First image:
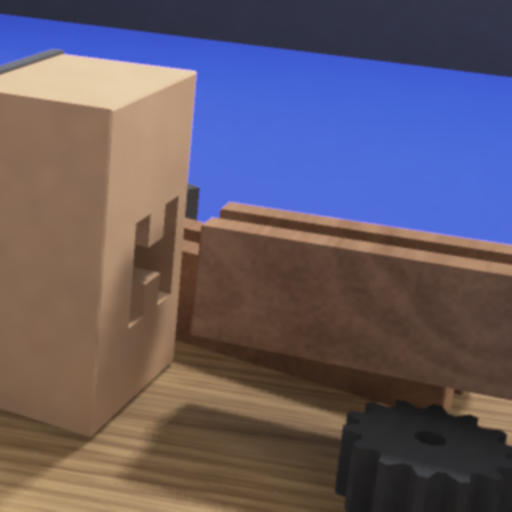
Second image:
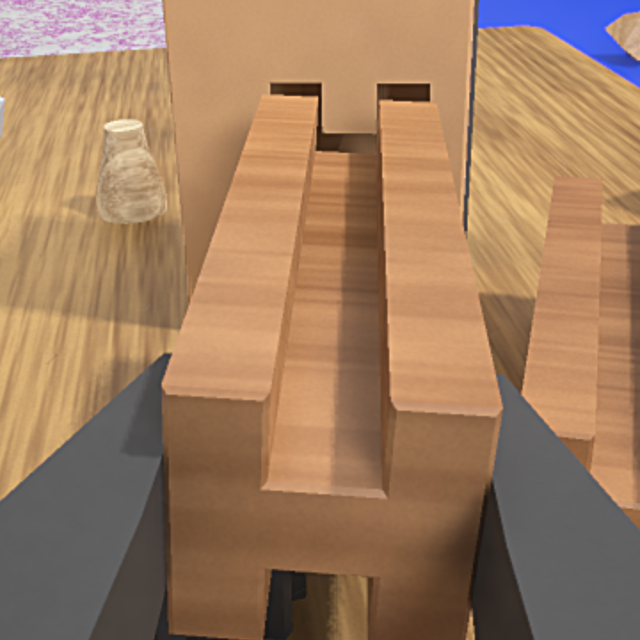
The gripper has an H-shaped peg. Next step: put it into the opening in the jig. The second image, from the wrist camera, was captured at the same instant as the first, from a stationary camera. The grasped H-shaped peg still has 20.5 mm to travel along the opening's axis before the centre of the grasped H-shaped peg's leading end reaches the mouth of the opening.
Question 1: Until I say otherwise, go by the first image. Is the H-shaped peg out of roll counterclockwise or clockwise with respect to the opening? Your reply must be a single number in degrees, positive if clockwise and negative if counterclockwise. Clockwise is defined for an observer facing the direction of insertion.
4

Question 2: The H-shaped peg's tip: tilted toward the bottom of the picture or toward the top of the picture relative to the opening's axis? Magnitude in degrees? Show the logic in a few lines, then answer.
Tip at (209, 265)
50 mm back along its center line: (353, 291)
If it were straight, that would be at (350, 296)
The difference has a component of 5.7 px toward the top of the picture
At about 2.91 px/mm, that's 5.7 / 2.91 = 2.0 mm
Its tail end leans asin(2.0 / 50) = 2° that way, so its tip points toward the bottom of the picture
So: Down, 2°

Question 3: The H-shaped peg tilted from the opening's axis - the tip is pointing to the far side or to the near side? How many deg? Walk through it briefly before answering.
If it were straight, the H-shaped peg would be seen about 73° from end-on
It's seen about 78° from end-on
Its tail end leans 78 - 73 = 5° to the far side, so its tip points to the near side
So: Near side, 5°

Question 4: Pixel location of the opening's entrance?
(154, 260)

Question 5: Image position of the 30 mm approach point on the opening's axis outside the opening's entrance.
(232, 277)

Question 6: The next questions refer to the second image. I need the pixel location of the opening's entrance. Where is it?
(349, 160)

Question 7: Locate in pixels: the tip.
(343, 180)

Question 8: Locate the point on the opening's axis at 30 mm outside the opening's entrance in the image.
(333, 202)

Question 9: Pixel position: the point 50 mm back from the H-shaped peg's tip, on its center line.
(338, 267)

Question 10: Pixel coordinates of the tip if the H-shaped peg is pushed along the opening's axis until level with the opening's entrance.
(353, 152)

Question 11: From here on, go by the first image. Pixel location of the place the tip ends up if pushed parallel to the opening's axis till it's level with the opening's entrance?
(155, 254)

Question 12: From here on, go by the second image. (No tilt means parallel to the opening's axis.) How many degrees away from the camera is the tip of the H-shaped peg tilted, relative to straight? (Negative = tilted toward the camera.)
2°

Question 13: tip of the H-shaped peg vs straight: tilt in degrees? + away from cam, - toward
+2°

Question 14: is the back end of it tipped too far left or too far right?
right
